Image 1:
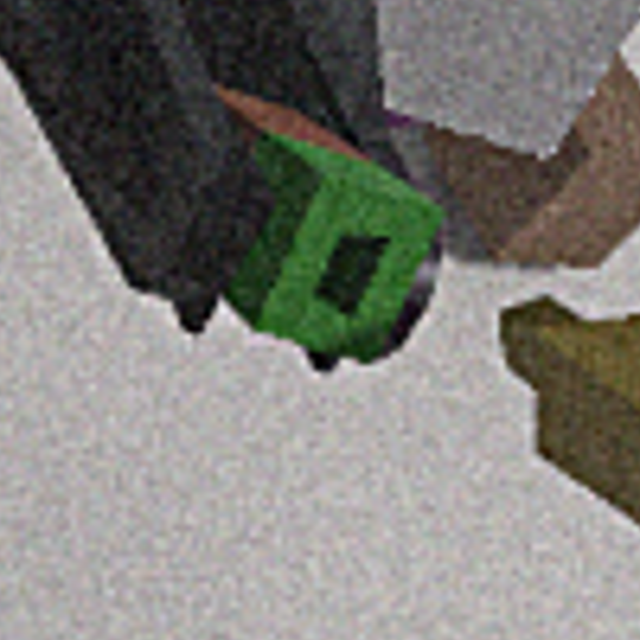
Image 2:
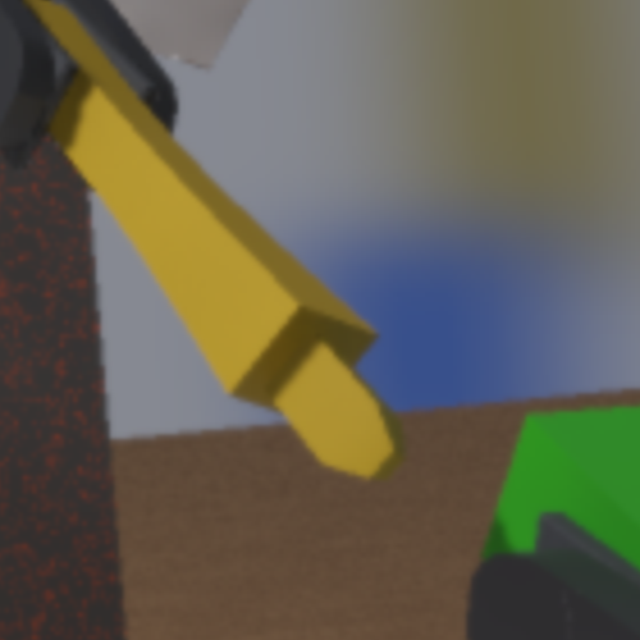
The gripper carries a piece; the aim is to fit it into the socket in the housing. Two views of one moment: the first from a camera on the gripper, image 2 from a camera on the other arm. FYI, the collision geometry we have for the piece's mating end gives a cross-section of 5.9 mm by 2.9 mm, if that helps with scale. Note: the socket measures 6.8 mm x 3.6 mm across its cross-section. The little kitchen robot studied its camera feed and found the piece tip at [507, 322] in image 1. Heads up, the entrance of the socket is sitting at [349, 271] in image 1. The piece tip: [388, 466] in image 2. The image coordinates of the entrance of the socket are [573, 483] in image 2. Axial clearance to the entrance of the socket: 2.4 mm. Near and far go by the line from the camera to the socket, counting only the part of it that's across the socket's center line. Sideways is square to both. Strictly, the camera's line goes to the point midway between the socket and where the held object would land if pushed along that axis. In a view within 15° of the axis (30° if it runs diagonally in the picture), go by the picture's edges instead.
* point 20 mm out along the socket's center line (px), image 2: [402, 310]
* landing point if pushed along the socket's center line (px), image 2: [409, 491]
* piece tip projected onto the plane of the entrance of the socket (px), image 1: [491, 310]
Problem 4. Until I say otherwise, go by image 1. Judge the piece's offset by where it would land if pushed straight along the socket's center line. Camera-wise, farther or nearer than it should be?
Farther
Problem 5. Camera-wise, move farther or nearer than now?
Nearer
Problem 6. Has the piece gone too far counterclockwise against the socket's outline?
Yes
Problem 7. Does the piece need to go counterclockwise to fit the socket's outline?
No
